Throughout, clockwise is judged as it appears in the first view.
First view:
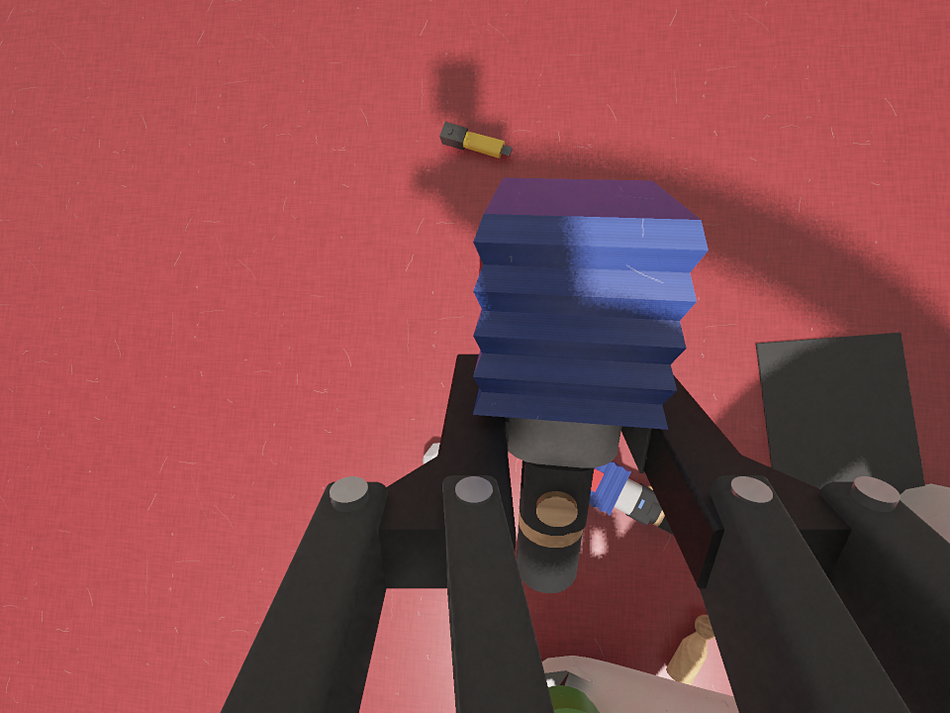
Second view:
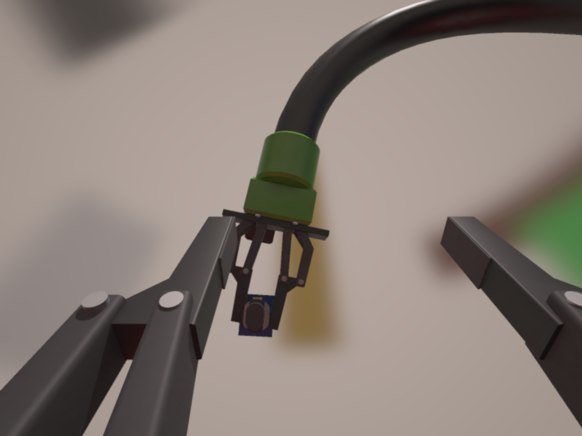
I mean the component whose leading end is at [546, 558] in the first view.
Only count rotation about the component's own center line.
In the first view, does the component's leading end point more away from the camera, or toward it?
Away

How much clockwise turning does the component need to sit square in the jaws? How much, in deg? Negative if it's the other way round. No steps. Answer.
-8

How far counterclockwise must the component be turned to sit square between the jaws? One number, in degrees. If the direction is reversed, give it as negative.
8
